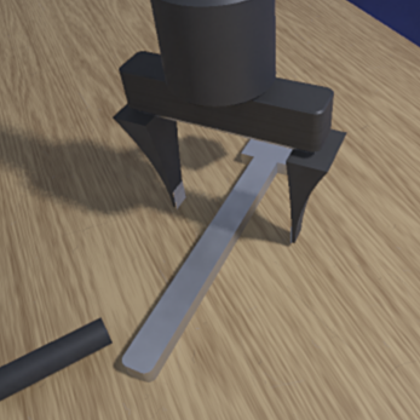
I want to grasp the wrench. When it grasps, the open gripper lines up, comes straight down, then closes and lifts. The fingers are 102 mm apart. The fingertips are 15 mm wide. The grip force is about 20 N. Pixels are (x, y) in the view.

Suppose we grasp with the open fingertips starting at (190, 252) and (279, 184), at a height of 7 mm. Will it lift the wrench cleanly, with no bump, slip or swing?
No
